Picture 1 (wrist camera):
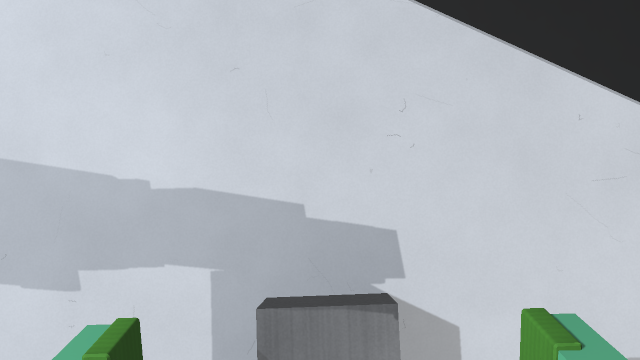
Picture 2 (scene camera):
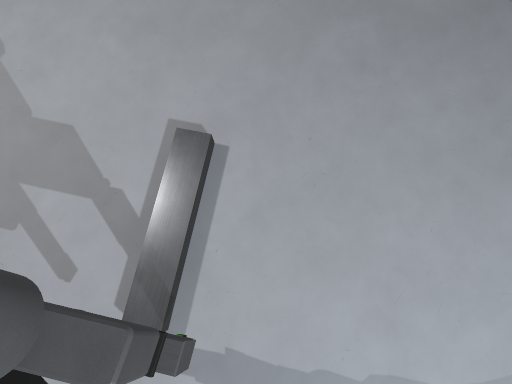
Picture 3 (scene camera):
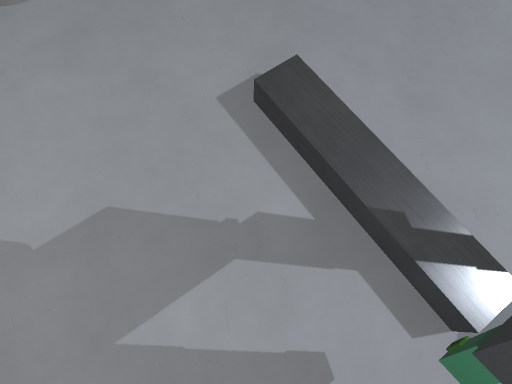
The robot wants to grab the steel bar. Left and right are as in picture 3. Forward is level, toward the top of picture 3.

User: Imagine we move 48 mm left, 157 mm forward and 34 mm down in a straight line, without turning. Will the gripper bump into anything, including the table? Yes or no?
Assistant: Yes
